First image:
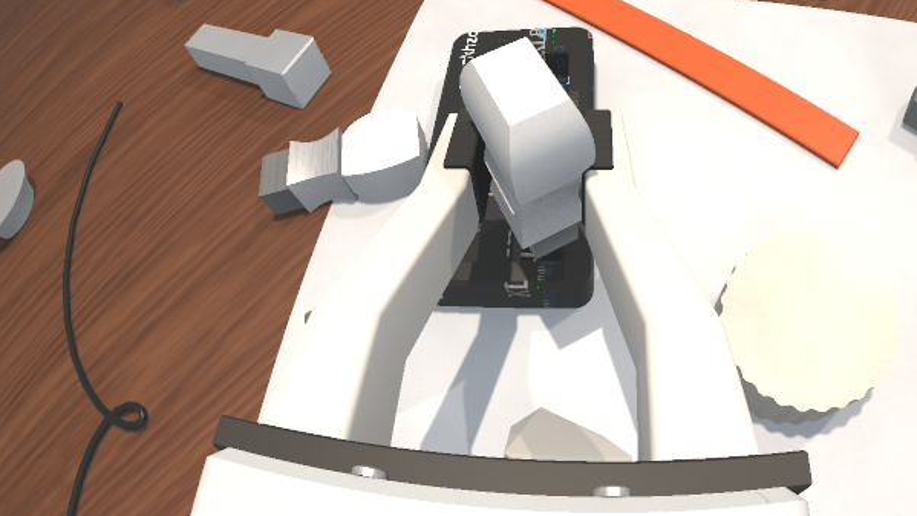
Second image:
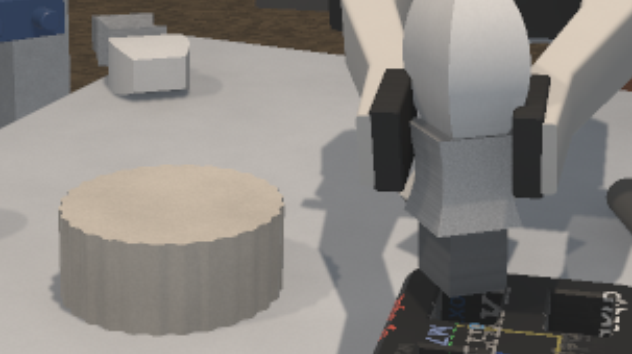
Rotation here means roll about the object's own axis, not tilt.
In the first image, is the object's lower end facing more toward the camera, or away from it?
Away

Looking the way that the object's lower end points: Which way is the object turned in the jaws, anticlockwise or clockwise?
Anticlockwise

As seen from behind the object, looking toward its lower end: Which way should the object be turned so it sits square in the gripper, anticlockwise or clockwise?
Clockwise

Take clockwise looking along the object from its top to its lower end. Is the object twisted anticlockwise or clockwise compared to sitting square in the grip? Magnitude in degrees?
Anticlockwise, 30°
